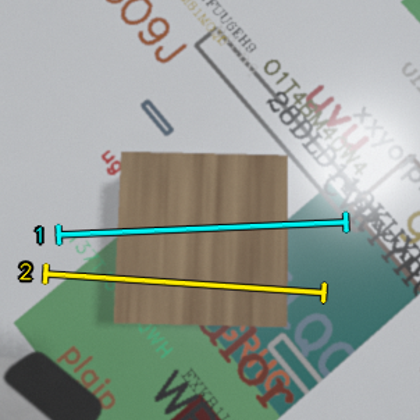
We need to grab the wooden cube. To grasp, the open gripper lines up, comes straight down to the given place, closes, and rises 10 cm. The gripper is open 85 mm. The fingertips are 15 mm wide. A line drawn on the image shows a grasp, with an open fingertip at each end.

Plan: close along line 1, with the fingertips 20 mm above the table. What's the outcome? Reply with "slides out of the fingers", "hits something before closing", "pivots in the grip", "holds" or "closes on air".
holds
